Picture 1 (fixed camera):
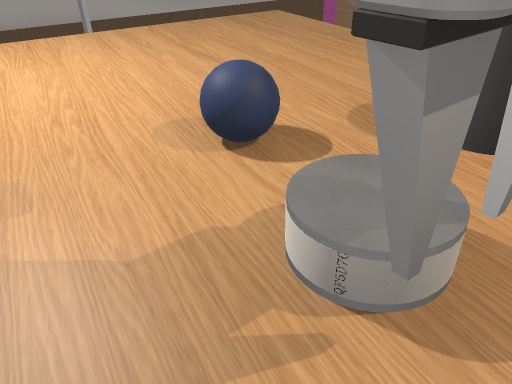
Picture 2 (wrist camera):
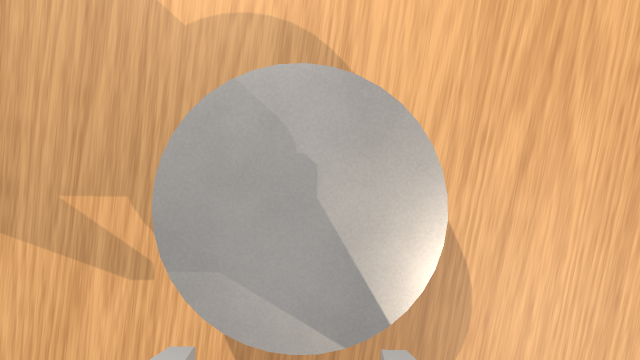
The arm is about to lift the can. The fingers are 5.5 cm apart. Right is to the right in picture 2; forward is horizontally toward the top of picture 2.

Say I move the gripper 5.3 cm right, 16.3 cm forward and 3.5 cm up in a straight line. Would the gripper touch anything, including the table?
No.
